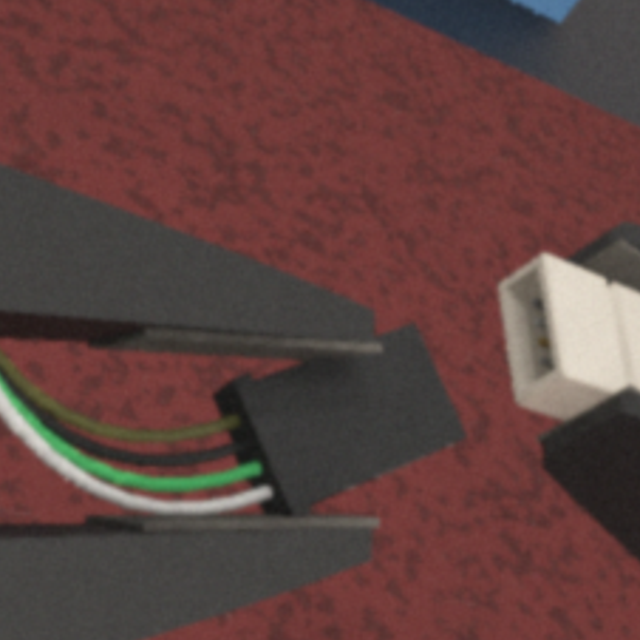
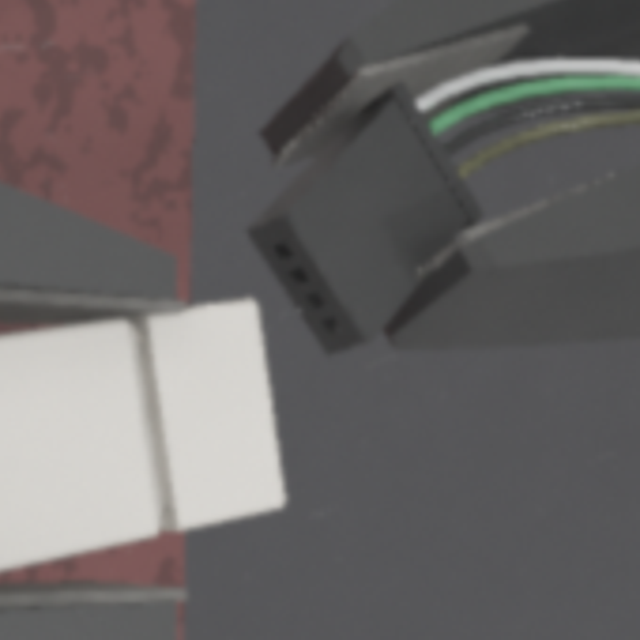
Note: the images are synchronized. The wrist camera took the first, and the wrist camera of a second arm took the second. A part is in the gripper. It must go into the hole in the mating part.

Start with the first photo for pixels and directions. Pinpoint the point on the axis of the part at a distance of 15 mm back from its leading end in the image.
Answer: (315, 431)

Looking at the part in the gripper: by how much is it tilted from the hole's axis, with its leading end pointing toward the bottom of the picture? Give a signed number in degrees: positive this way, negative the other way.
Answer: -31

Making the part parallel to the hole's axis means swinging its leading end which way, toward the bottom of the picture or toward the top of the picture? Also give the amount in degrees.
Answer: 31° down

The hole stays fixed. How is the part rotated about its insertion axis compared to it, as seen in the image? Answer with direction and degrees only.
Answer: clockwise 7 degrees

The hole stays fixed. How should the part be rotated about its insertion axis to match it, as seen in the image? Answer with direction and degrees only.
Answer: counterclockwise 7 degrees

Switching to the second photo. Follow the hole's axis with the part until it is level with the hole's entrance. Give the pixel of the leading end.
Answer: (194, 304)

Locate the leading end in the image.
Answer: (307, 288)

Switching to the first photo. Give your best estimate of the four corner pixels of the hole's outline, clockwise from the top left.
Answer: (504, 288), (537, 265), (555, 369), (520, 390)

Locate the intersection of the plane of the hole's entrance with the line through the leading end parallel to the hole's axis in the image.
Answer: (509, 411)

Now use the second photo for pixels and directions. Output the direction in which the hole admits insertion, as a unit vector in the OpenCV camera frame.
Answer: [-0.83, 0.17, -0.53]

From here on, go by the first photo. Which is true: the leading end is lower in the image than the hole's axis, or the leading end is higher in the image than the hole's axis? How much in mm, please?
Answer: 9.3 mm lower

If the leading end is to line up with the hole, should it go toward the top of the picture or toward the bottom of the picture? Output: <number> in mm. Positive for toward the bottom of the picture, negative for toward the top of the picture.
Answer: -9.3

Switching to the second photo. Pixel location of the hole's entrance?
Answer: (243, 405)

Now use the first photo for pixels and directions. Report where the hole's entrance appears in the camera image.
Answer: (528, 327)

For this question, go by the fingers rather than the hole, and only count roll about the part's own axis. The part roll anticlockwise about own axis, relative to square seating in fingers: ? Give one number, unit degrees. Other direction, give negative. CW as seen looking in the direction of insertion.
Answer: 16

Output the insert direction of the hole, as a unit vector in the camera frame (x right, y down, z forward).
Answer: [0.80, 0.23, 0.56]

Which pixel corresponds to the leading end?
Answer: (430, 385)

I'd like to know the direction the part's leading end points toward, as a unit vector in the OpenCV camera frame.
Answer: [0.80, -0.31, 0.52]

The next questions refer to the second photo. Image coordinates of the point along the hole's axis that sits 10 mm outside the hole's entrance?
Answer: (343, 386)

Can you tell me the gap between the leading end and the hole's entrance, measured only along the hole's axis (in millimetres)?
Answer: 11.4

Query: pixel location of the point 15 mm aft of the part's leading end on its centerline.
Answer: (384, 198)

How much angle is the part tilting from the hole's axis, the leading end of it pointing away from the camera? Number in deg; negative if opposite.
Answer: -16

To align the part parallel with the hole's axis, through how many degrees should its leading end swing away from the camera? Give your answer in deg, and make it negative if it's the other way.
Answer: 16
